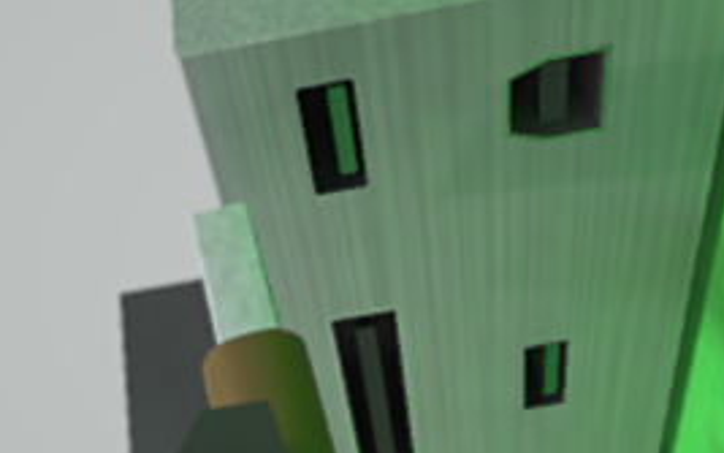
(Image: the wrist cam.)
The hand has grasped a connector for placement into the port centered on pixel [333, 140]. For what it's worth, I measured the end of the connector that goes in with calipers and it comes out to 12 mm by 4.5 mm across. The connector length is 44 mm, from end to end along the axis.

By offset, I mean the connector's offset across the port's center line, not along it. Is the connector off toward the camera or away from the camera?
away from the camera
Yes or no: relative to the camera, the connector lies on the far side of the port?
Yes
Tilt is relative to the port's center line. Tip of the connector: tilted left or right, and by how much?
Left by 7°
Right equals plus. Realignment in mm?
9.5 mm
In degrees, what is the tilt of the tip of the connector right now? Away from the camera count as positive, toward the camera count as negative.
-9°
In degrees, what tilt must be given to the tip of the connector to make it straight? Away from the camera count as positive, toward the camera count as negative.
+9°
